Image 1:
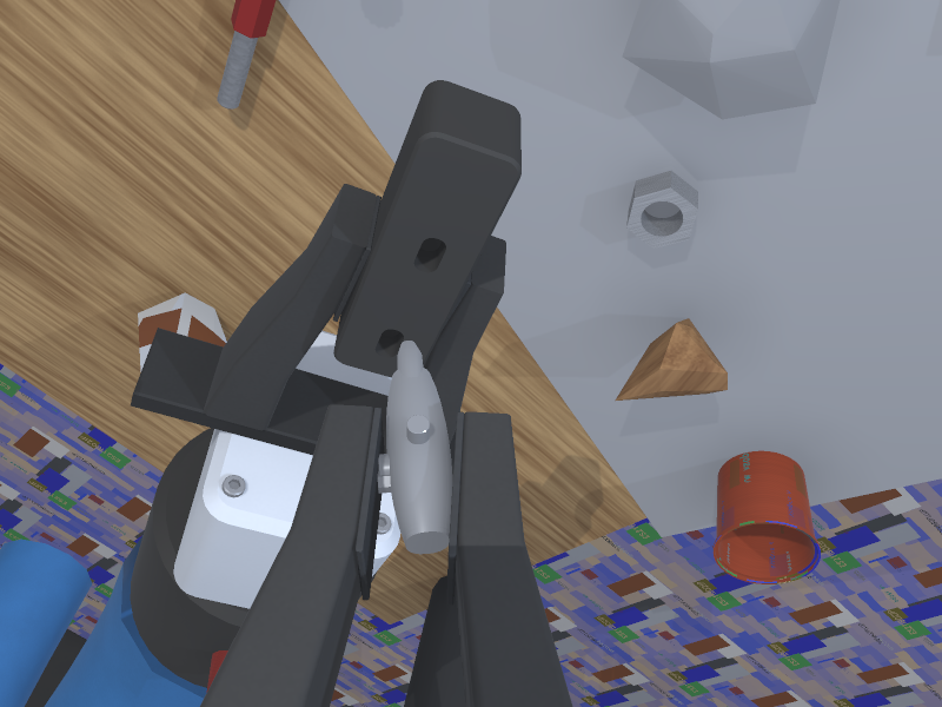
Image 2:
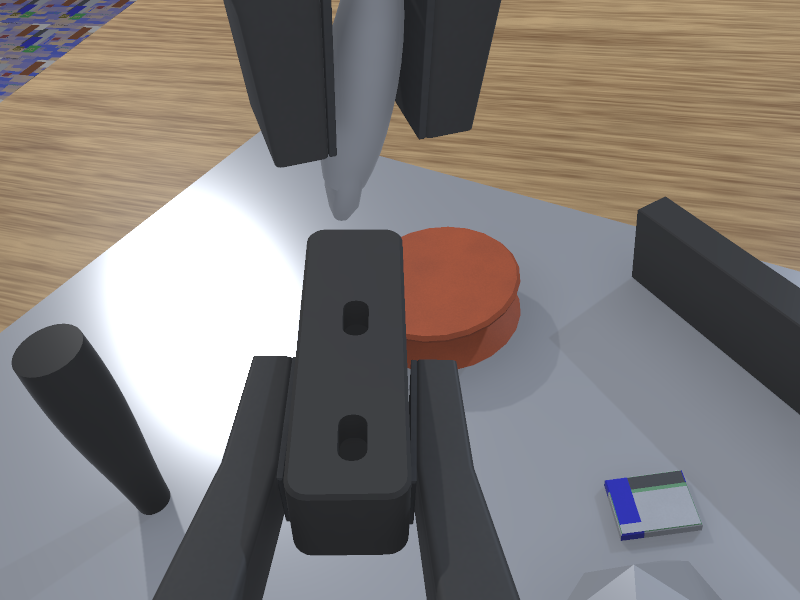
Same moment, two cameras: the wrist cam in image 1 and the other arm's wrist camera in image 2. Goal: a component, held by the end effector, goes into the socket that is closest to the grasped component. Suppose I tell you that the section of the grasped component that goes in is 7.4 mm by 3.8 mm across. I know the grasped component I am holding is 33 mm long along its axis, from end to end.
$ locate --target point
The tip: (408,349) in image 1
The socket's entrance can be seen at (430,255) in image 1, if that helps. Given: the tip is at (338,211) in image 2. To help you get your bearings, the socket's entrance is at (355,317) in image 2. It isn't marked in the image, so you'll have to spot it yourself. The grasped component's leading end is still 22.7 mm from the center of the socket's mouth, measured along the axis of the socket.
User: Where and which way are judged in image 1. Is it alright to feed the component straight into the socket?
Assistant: No. Swing the component's rear end 9.2° left and 3.1° towards the camera, pivoting on its tip. Turn it 19.0° clockwise, as seen from its rear end. Move the component 1.9 mm right. Then slide it straight in.
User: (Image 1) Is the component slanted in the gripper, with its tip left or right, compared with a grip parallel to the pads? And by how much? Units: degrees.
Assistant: Left, 9.3°
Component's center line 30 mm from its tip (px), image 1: (425,519)
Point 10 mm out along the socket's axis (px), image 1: (426,294)
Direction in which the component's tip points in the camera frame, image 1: [-0.12, -0.77, 0.63]
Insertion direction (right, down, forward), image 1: [0.03, -0.72, 0.69]
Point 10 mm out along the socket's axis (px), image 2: (354,273)
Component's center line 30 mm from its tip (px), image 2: (371,10)
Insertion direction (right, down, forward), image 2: [-0.02, 0.71, 0.70]
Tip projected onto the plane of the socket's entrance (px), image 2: (344,320)
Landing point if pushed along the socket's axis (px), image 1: (418,255)
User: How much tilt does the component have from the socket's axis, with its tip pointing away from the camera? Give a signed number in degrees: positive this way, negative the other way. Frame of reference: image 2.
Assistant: 1.3
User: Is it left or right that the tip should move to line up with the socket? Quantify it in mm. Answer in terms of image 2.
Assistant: Right, 1.9 mm
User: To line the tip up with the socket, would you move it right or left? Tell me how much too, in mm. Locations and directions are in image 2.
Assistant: Right, 1.9 mm
